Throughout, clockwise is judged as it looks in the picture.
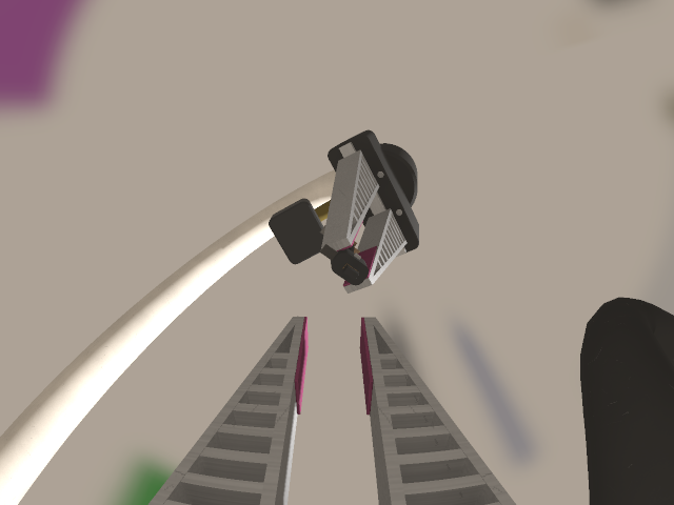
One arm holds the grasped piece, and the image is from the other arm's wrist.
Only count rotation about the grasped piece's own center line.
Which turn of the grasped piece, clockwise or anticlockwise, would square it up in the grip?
Clockwise
